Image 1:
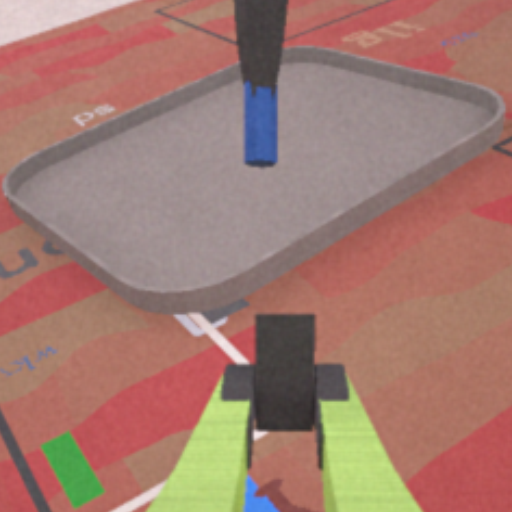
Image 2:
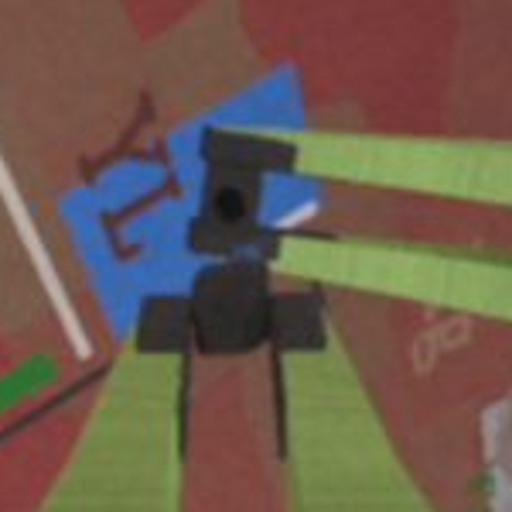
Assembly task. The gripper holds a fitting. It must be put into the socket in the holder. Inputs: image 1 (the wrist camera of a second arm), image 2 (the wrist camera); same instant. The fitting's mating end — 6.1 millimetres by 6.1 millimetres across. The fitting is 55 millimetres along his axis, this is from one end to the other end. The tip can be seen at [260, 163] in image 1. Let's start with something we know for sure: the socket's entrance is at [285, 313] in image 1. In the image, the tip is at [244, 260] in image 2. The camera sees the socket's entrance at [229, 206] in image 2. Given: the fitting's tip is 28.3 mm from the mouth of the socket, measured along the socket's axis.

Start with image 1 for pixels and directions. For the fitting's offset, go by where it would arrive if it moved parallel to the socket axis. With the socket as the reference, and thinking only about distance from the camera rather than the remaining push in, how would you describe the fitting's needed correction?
Further from the camera
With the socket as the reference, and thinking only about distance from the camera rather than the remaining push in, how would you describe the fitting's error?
Closer to the camera than the target
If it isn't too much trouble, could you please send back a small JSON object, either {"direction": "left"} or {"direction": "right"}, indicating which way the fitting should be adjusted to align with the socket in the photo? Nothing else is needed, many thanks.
{"direction": "right"}
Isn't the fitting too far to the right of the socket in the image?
No
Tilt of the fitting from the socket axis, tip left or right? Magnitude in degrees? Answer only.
0 degrees
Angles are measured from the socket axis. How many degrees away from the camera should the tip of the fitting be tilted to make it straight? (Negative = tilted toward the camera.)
3°
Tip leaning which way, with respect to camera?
Toward the camera.
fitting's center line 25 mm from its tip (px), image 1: [260, 19]
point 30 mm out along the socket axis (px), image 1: [285, 158]
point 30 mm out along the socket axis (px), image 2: [226, 231]
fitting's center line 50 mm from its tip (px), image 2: [225, 330]
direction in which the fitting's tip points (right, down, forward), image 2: [0.07, -0.37, 0.92]
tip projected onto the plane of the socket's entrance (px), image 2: [244, 232]
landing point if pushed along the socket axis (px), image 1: [261, 313]
